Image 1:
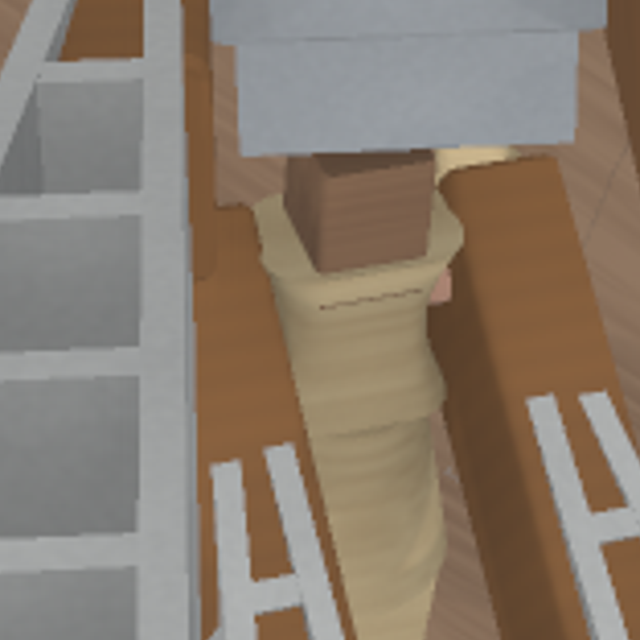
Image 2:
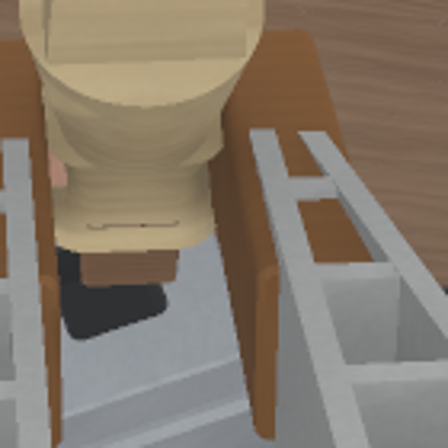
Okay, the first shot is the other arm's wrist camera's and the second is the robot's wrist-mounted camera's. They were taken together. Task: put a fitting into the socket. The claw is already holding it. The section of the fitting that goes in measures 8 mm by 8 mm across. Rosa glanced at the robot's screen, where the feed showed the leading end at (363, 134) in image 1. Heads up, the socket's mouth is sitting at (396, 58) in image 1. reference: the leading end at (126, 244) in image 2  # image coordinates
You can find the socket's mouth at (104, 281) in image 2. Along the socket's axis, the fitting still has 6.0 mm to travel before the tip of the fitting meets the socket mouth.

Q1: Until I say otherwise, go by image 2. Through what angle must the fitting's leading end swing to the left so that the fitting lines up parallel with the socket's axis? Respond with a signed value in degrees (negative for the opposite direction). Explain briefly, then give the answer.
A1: Leading end at (126, 244)
30 mm back along its center line: (138, 59)
If it were straight, that would be at (115, 85)
The difference has a component of 24.7 px to the right
At about 13.5 px/mm, that's 24.7 / 13.5 = 1.8 mm
Its tail end leans asin(1.8 / 30) = 3° that way, so its leading end points to the left
=> -3
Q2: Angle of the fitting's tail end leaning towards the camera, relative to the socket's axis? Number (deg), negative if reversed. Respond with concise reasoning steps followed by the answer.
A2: If it were straight, the fitting would be seen about 23° from end-on
It's seen about 27° from end-on
Its tail end leans 27 - 23 = 4° further from the camera, so its leading end points nearer to the camera
=> -4
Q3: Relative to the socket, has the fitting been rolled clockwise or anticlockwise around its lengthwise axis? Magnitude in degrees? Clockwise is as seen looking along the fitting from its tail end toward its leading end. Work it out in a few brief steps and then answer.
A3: Across its leading end, its midline runs from (81, 246) to (171, 242)
Matched to the socket, that would run from (83, 257) to (168, 231)
So it's rolled about 16° clockwise
=> Clockwise, 16°
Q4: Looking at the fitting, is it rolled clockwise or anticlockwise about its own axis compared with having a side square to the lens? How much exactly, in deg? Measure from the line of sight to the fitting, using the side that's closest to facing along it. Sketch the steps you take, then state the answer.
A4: Across its leading end, its midline runs from (81, 246) to (171, 242)
Square to the camera, that would run from (81, 241) to (171, 247)
So it's rolled about 7° anticlockwise
=> Anticlockwise, 7°
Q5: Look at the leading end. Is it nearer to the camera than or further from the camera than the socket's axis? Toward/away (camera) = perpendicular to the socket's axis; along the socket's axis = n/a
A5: Further
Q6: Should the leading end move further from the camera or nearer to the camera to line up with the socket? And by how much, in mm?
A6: Nearer, 0.8 mm
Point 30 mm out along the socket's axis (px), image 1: (397, 414)
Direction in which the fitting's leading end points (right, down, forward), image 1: [0.08, -0.83, -0.56]
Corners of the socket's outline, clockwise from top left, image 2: (43, 254), (134, 224), (167, 309), (74, 340)
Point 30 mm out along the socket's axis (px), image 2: (91, 131)
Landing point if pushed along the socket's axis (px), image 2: (128, 271)
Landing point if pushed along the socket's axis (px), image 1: (362, 58)
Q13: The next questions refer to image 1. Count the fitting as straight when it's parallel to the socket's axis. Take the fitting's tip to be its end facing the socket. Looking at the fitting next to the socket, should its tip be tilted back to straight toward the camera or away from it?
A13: Its tip should be tilted back away from the camera.
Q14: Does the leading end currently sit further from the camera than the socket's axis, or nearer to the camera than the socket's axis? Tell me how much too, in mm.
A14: Further, 0.1 mm
